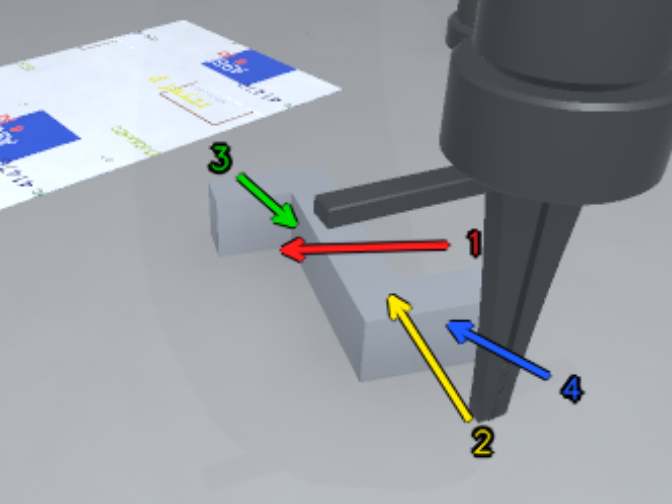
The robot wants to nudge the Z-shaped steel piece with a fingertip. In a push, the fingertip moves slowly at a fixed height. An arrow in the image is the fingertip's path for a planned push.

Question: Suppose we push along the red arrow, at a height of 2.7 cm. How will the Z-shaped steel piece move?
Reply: It slides, and turns clockwise by about 15° (seen from above).
